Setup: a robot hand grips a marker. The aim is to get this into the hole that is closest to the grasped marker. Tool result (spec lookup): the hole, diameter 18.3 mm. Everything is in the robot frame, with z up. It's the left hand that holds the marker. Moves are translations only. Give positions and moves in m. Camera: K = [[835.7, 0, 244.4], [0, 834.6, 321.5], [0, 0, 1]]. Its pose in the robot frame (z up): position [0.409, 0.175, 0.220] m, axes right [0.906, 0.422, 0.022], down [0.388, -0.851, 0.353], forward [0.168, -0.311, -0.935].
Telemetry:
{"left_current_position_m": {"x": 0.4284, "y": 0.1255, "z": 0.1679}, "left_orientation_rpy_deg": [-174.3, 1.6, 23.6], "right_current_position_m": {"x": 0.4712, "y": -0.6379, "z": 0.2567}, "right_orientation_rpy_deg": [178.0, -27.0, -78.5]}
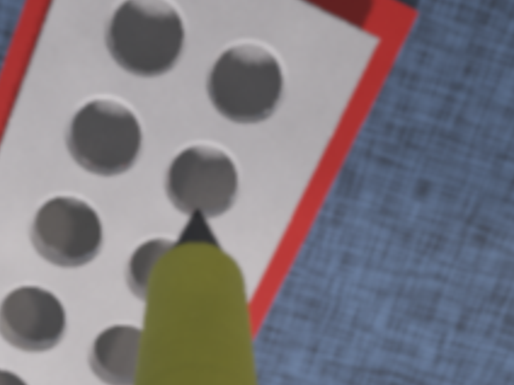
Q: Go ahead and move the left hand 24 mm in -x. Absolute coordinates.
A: {"x": 0.4044, "y": 0.1255, "z": 0.1679}
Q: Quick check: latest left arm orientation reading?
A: [-174.3, 1.6, 23.6]
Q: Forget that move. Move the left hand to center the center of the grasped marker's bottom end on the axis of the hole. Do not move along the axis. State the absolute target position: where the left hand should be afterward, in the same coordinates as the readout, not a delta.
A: {"x": 0.4291, "y": 0.1240, "z": 0.1679}
